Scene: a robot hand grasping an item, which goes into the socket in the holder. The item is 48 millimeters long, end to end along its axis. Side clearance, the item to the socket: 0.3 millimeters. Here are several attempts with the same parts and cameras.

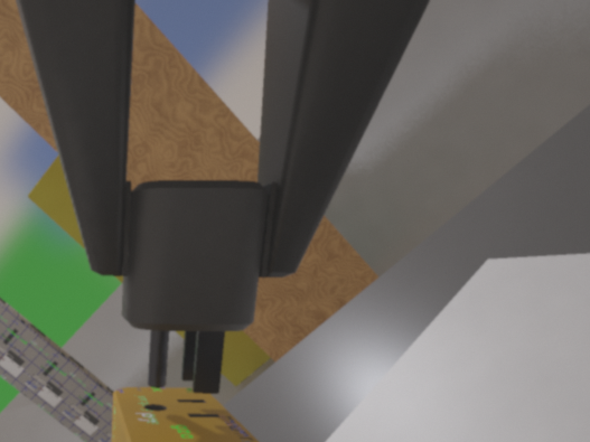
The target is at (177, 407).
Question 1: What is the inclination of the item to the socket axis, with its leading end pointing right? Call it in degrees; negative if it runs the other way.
0
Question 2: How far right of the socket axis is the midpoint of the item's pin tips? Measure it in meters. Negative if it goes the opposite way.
0.0000
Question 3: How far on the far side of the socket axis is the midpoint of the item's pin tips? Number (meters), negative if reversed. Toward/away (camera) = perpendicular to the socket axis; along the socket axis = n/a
0.0000

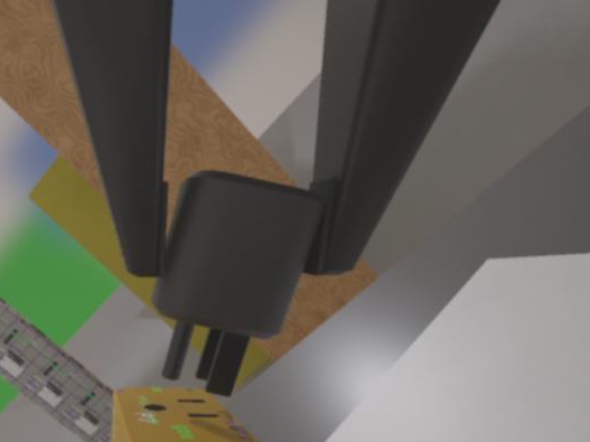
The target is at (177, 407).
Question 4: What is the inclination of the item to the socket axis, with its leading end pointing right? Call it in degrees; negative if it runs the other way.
-12
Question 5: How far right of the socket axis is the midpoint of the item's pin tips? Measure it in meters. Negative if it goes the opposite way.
0.0031

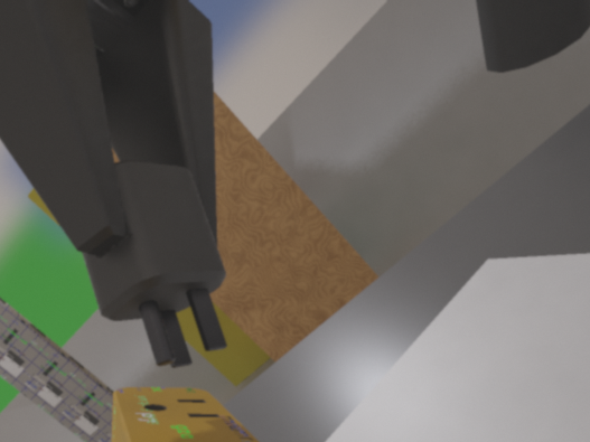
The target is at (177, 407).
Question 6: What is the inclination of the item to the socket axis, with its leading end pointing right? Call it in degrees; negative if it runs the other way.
21
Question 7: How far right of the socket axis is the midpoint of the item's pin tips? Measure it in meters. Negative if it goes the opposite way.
0.0008
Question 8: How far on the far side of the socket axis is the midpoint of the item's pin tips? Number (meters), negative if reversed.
-0.0034

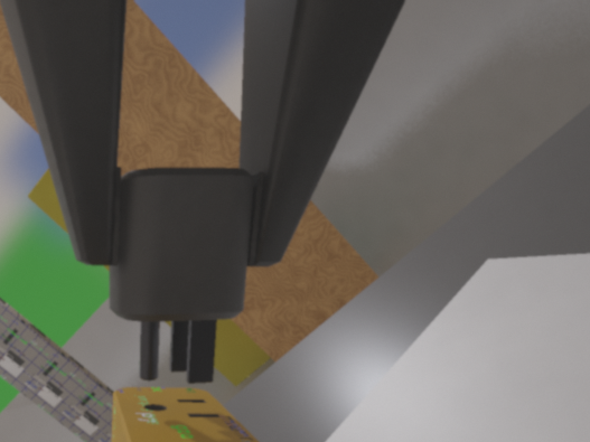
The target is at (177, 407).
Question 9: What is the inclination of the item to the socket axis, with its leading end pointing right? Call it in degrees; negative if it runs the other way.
2
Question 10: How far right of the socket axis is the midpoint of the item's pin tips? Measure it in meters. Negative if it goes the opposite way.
-0.0023
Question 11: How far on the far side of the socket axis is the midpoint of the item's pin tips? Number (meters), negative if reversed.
-0.0009

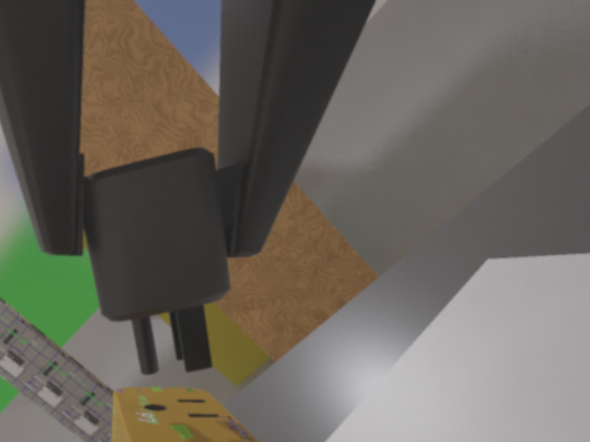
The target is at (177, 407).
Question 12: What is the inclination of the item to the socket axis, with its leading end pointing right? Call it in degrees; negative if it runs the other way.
13
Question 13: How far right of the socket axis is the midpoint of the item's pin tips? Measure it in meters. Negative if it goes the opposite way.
-0.0018
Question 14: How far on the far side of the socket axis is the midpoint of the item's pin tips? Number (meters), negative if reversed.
-0.0014

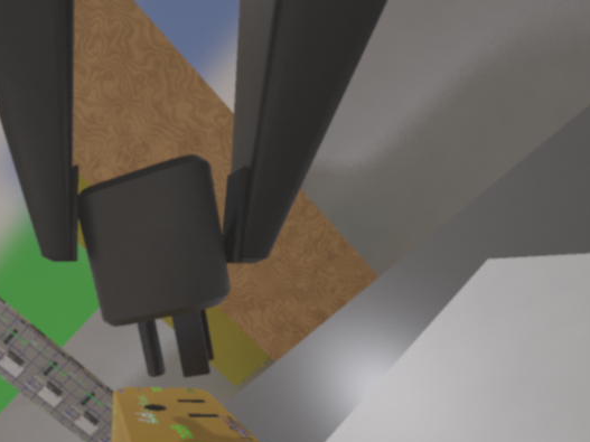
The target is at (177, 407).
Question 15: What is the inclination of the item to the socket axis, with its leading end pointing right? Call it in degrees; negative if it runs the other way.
15
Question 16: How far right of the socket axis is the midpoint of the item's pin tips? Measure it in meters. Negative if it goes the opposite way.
-0.0002

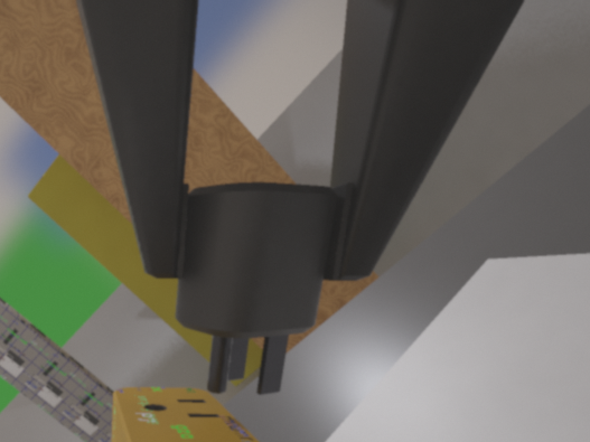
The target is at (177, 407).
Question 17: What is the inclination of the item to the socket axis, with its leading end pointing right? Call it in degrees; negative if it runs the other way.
-1
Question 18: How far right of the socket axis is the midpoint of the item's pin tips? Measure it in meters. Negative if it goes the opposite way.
0.0138

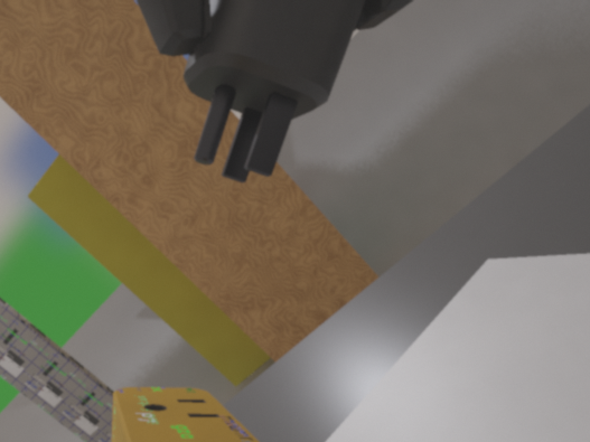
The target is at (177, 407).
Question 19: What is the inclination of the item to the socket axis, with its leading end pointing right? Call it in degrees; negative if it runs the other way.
-14
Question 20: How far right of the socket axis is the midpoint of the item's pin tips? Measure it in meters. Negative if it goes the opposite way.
0.0068
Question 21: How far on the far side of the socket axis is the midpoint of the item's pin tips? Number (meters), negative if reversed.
0.0059
